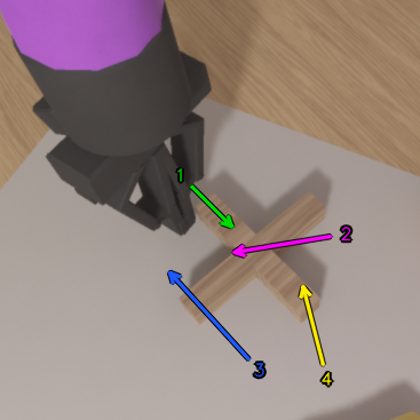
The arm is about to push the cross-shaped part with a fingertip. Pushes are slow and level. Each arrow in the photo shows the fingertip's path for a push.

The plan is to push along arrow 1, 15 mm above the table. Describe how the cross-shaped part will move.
It slides along with almost no turn.
